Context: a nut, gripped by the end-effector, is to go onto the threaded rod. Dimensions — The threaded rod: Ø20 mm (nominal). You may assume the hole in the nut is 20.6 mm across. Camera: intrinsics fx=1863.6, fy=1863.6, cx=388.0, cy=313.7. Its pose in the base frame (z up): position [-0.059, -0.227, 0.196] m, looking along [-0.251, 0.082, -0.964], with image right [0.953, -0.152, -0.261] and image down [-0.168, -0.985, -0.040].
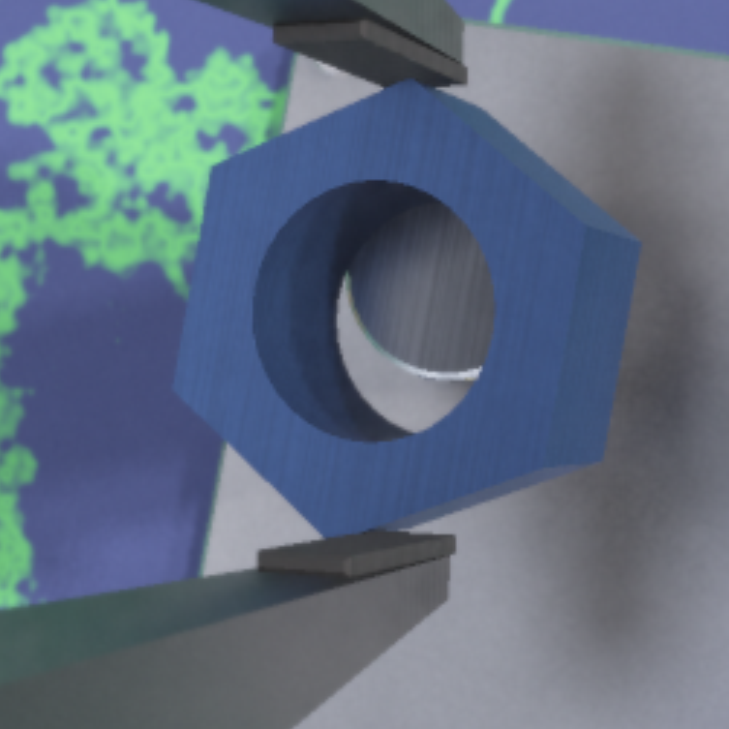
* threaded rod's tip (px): (447, 270)
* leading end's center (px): (445, 319)
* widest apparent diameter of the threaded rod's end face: 206 px
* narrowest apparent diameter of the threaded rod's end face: 198 px
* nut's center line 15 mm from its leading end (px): (380, 312)
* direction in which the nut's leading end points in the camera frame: [0.38, 0.04, 0.93]
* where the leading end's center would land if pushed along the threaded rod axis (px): (451, 320)
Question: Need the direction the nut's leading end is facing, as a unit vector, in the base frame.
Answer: [0.12, -0.02, -0.99]
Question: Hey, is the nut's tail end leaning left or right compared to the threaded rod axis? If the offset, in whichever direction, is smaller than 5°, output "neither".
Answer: left
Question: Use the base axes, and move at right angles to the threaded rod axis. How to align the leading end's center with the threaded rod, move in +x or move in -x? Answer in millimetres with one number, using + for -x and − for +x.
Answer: -0.3
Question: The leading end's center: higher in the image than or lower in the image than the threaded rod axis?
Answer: lower
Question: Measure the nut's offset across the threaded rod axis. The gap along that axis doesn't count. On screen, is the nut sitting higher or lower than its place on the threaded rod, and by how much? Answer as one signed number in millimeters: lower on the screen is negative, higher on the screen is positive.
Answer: -4.4 mm
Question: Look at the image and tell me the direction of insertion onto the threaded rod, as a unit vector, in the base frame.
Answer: [0.00, 0.00, -1.00]
